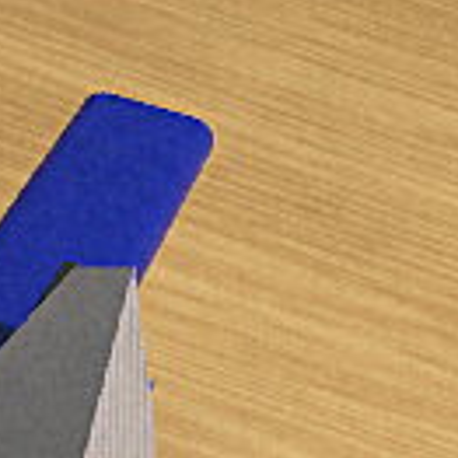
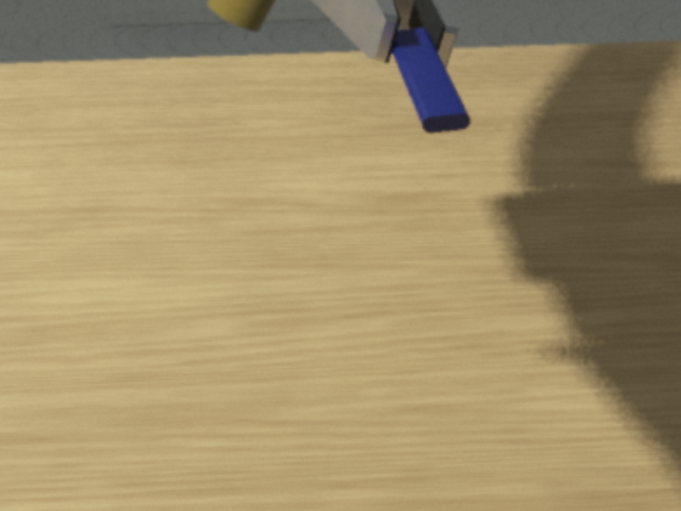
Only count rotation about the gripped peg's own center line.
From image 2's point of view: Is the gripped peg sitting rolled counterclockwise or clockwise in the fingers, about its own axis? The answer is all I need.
Counterclockwise
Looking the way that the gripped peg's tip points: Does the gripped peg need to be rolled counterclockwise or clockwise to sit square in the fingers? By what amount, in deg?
Counterclockwise, 17 degrees
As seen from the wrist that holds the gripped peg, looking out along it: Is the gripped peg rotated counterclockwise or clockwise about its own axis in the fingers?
Clockwise
